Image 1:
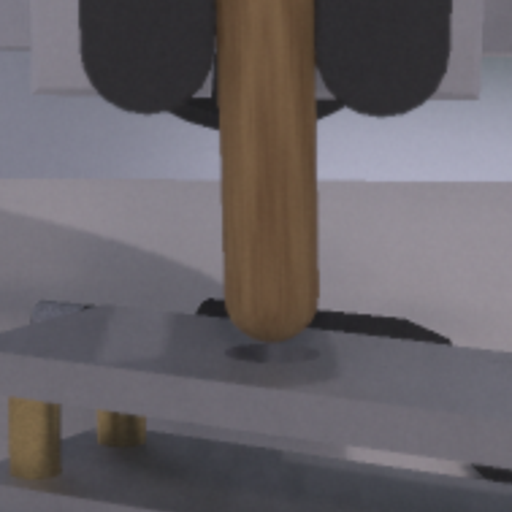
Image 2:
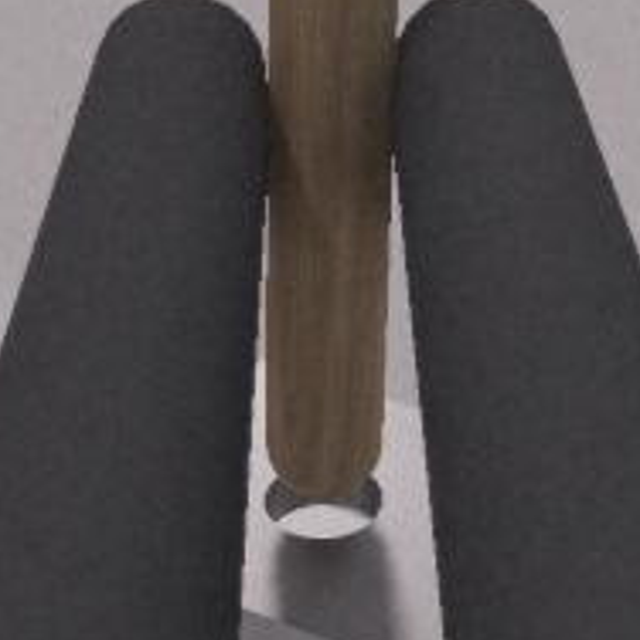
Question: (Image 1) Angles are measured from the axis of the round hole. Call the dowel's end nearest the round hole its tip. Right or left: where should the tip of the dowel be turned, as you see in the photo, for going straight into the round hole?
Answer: left
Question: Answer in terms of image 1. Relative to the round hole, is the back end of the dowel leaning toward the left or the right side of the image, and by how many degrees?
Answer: Toward the left side, 2 degrees
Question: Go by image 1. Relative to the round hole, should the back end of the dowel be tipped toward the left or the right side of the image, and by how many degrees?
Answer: Toward the right side, 2 degrees
